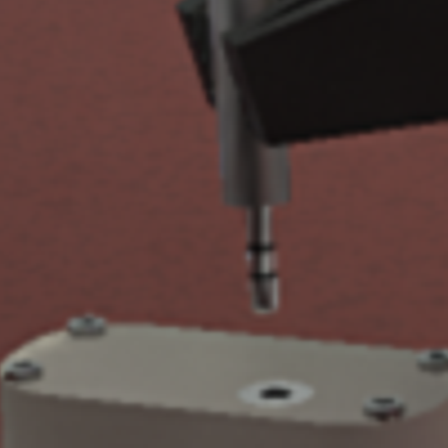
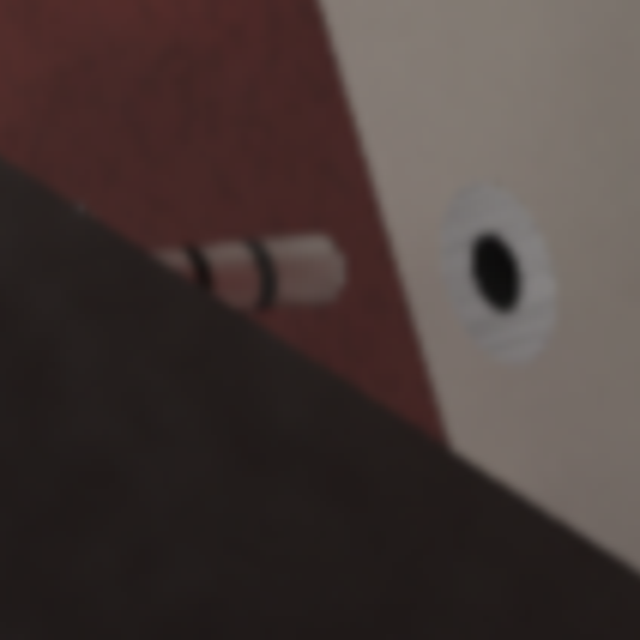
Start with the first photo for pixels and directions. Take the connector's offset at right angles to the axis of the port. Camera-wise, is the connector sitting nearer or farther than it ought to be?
farther
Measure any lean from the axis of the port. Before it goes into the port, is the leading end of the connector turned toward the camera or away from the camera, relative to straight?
toward
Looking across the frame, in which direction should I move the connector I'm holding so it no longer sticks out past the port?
To the right.
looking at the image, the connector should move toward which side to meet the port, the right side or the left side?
the right side
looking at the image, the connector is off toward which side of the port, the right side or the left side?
the left side
